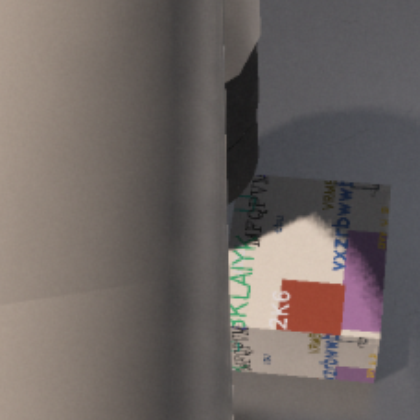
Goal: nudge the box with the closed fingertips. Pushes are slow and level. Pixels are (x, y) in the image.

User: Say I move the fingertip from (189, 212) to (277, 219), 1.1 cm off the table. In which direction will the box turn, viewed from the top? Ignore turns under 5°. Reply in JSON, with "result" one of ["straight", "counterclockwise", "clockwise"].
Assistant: {"result": "clockwise"}
